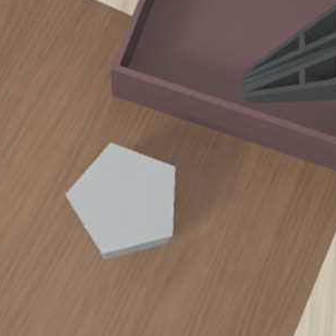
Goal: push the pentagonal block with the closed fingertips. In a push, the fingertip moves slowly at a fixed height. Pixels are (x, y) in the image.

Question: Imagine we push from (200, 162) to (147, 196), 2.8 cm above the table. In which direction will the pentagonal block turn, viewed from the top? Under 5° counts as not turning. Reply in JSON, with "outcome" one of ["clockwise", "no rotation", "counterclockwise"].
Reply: {"outcome": "no rotation"}
